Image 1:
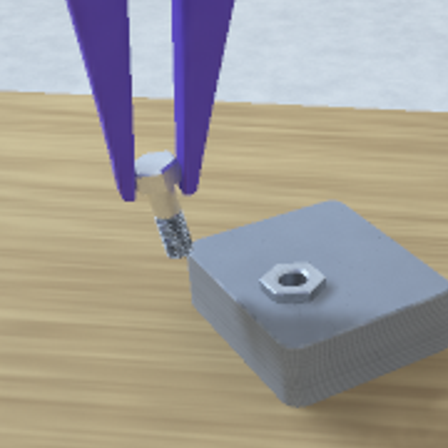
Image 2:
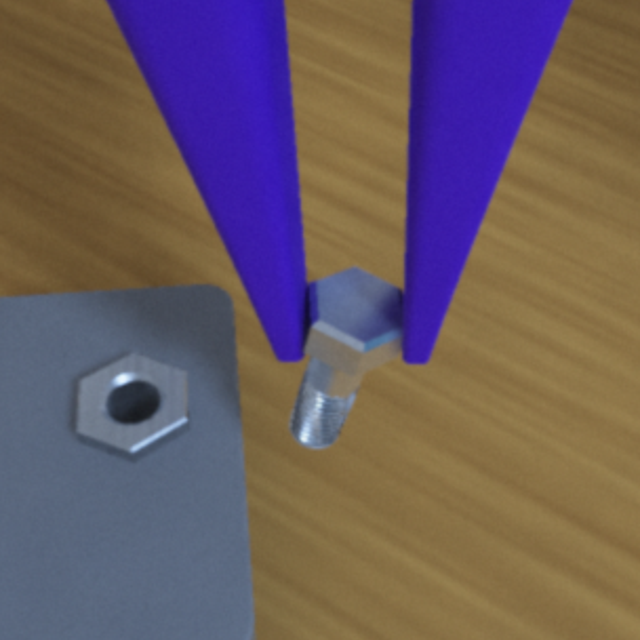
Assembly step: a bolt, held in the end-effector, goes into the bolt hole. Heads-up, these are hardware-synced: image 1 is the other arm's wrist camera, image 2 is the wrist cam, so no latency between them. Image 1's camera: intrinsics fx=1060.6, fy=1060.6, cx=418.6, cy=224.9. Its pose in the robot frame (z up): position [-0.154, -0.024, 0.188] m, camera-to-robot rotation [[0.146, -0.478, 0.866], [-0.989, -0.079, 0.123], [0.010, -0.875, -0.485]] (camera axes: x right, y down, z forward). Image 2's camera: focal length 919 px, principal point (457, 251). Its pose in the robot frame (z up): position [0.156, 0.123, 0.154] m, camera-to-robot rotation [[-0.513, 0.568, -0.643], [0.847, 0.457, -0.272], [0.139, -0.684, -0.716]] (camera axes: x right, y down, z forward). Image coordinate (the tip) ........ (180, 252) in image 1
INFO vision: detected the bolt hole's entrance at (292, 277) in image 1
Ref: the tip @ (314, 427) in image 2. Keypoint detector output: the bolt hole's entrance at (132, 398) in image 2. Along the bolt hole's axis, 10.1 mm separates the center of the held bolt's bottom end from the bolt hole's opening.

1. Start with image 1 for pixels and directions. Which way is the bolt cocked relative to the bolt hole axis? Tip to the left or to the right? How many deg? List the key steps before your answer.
Tip at (180, 252)
20 mm back along its center line: (161, 192)
If it were straight, that would be at (173, 189)
The difference has a component of 12.0 px to the left
At about 3.73 px/mm, that's 12.0 / 3.73 = 3.2 mm
Its top leans asin(3.2 / 20) = 9° that way, so its tip points to the right
=> right, 9°
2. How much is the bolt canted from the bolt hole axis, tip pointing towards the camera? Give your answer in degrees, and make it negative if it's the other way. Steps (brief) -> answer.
Tip at (180, 252)
20 mm back along its center line: (161, 192)
If it were straight, that would be at (173, 189)
The difference has a component of 1.3 px nearer to the camera
At about 1.64 px/mm, that's 1.3 / 1.64 = 0.8 mm
Its top leans asin(0.8 / 20) = 2° that way, so its tip points further from the camera
=> -2
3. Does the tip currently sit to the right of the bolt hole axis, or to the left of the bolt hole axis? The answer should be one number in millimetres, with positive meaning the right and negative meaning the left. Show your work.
Tip at (180, 252), bolt hole at (292, 277)
Gap along the axis ≈ 10.1 mm
Pushed straight in, it lands at (184, 282)
Its miss has a component of 108.5 px to the left
Scale that way ≈ 3.49 px/mm
Offset = 108.5 / 3.49 = 31.1 mm
=> -31.1
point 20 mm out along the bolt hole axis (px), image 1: (289, 217)
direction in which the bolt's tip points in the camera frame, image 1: [0.14, 0.83, 0.54]
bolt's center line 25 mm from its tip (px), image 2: (351, 325)
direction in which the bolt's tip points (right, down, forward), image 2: [-0.30, 0.66, 0.69]
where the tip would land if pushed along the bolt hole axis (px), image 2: (312, 462)
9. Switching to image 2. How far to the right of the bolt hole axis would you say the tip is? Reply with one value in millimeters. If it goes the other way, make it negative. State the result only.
+26.8
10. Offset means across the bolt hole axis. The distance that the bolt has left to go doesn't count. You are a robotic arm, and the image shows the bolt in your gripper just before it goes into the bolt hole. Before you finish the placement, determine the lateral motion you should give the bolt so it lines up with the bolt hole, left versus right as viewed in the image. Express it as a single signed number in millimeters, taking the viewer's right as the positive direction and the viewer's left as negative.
-26.8 mm
